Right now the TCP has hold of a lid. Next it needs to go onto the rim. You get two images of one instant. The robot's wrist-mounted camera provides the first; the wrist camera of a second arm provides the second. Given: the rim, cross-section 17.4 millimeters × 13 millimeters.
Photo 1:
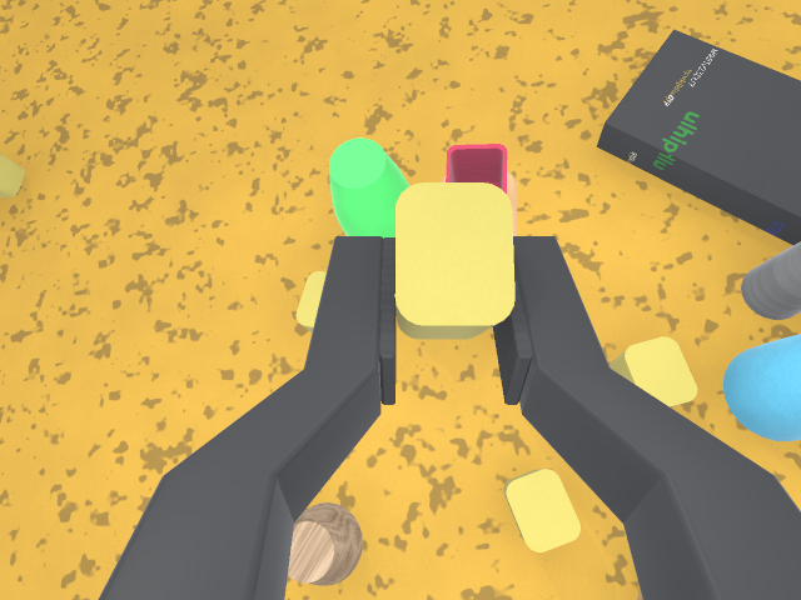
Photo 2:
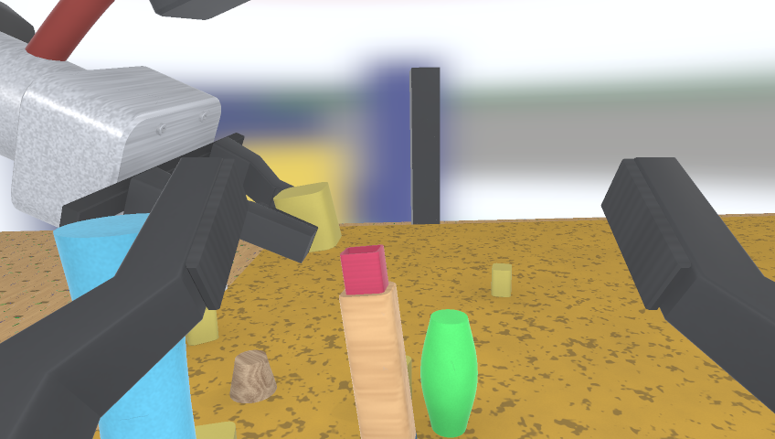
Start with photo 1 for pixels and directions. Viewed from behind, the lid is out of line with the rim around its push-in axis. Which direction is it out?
Counterclockwise

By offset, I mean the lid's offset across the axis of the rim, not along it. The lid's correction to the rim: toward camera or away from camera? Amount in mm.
Away from camera, 21.9 mm.

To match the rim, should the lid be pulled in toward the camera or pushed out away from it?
Pushed out

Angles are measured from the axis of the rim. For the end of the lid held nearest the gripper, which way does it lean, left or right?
right

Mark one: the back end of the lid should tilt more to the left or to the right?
left

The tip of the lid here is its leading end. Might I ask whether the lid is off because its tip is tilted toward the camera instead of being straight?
No

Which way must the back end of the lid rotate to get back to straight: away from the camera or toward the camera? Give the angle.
Away from the camera, 4°

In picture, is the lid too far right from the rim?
No
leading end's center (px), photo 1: (441, 284)
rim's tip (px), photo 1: (476, 181)
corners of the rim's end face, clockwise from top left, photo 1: (447, 145), (507, 143), (506, 219), (444, 220)
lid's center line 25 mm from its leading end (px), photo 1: (453, 254)
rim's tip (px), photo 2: (361, 249)
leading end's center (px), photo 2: (315, 244)
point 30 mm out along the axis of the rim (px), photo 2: (352, 181)
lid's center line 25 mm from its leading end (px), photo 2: (301, 193)
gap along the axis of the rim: 2.6 mm
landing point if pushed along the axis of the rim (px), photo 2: (316, 249)
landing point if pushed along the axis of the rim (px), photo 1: (442, 286)

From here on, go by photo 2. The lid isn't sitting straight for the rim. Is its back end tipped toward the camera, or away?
Toward
